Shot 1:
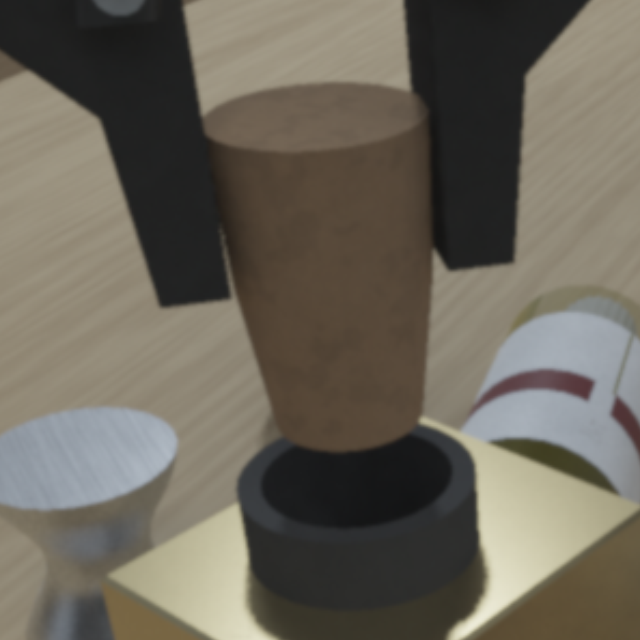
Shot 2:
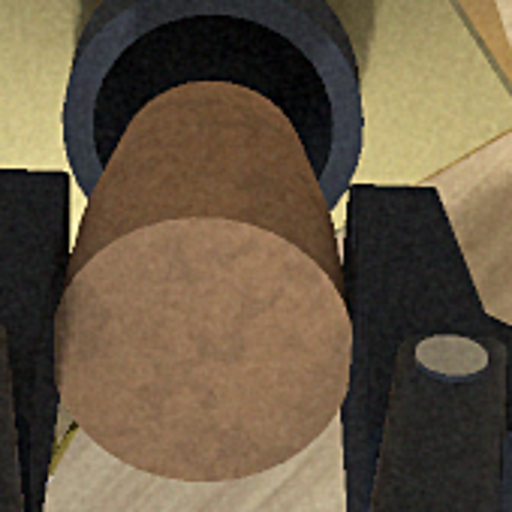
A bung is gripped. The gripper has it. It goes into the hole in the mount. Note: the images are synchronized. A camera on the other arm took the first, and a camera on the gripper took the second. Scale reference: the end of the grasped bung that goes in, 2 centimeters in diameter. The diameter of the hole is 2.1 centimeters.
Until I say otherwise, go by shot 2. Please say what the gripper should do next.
It's lined up and straight, so guide it straight in.
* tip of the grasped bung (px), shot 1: [349, 414]
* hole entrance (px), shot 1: [357, 475]
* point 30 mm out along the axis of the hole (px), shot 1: [326, 210]
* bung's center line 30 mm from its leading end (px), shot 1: [317, 131]
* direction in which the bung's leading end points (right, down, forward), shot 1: [0.03, 0.81, 0.58]
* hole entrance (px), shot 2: [213, 128]
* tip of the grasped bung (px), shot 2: [211, 168]
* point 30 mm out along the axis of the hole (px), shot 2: [205, 286]
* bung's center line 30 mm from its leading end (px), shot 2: [203, 343]
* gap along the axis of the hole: 7.4 mm
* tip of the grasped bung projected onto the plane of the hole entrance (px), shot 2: [212, 133]
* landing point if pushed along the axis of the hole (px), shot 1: [356, 473]
